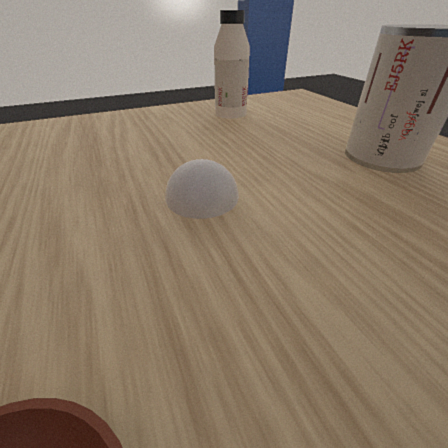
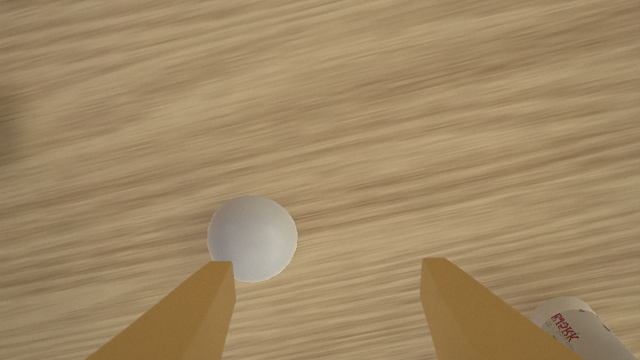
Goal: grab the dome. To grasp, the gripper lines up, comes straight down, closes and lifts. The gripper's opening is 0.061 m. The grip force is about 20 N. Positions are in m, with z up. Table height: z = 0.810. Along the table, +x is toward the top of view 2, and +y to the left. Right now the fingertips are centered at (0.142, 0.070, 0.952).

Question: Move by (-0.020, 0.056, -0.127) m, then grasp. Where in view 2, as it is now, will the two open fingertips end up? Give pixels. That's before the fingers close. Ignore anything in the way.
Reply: (183, 192) and (283, 190)

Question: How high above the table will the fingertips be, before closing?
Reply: 0.015 m

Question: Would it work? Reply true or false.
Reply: false
